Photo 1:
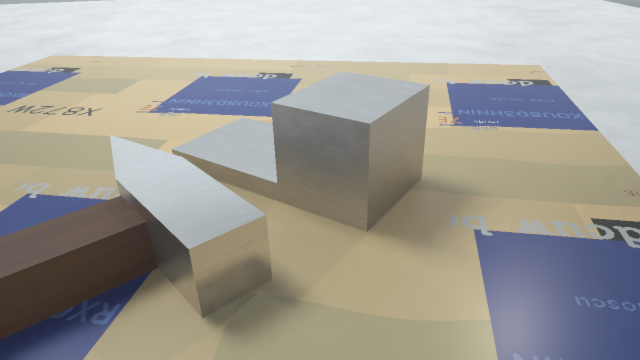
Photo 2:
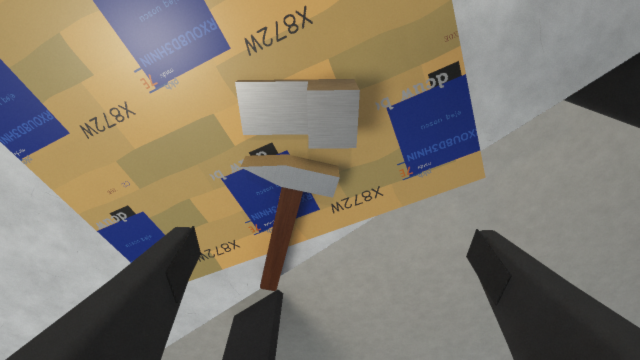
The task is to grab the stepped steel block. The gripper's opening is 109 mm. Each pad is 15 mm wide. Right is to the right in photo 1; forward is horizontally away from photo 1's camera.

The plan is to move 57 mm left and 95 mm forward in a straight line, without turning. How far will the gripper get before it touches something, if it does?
All the way
